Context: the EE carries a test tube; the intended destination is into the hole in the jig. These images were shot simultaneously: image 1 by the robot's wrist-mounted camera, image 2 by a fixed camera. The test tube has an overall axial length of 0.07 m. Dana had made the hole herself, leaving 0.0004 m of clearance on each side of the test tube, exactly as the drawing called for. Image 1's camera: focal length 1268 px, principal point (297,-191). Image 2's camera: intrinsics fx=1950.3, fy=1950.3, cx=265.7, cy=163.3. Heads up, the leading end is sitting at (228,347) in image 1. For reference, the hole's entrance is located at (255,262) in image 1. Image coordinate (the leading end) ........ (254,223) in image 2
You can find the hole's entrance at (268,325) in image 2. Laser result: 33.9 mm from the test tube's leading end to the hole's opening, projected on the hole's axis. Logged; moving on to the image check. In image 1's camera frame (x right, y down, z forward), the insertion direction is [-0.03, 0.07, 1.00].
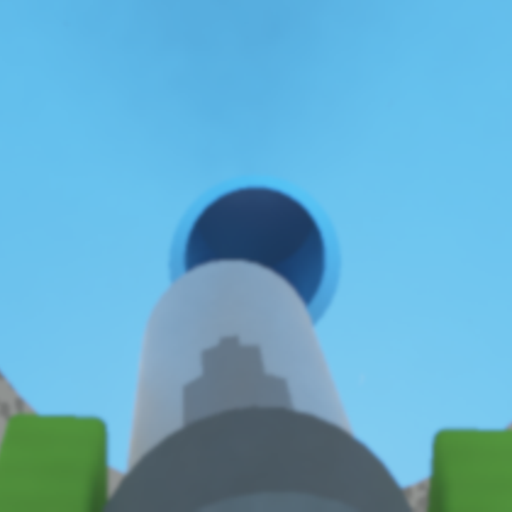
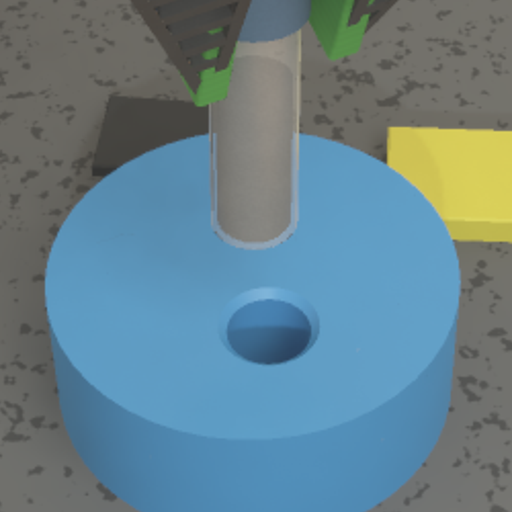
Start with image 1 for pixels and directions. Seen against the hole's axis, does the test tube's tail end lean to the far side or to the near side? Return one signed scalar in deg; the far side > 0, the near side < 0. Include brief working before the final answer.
If it were straight, the test tube would be seen about 19° from end-on
It's seen about 15° from end-on
Its tail end leans 19 - 15 = 4° to the near side, so its leading end points to the far side
Answer: -4
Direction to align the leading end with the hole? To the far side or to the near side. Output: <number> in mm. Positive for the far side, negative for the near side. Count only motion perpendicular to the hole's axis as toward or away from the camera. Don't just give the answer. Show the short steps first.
Image 1: leading end at (228,347), hole at (255,262)
Image 2: leading end at (254,223), hole at (268,325)
Let g be the gap along the axis, d the offset away from image 1's camera, and s the offset to the right in image 1
s ≈ -2.8 mm
In image 1 it looks 8.6 mm out along the axis: 0.27 g + 0.96 d + 0.03 s = 8.6
In image 2 it looks 21.5 mm out along the axis: 0.65 g - 0.69 d + 0.32 s = 21.5
Solving: g = 33.9 mm, d = -0.5 mm
Answer: 0.5
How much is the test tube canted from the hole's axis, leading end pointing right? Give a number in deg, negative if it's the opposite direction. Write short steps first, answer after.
Leading end at (228,347)
30 mm back along its center line: (240,448)
If it were straight, that would be at (219,476)
The difference has a component of 19.3 px right
At about 12.09 px/mm, that's 19.3 / 12.09 = 1.6 mm
Its tail end leans asin(1.6 / 30) = 3° that way, so its leading end points left
Answer: -3
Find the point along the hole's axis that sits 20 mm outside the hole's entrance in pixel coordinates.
(254,311)
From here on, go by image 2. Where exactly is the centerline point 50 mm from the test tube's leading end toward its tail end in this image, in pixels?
(254,31)
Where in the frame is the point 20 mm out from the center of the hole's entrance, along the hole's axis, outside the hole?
(267,265)
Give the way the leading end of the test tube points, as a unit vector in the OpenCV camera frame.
[0.00, 0.77, 0.64]
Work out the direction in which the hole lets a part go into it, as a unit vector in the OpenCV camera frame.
[0.01, 0.71, 0.70]
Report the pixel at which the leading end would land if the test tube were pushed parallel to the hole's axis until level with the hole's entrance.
(256,328)
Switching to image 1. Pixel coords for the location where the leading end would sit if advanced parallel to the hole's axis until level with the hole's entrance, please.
(234,257)
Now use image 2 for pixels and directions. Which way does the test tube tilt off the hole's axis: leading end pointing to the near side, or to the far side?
Near side
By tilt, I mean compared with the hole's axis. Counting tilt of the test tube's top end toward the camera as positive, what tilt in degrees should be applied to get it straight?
5°
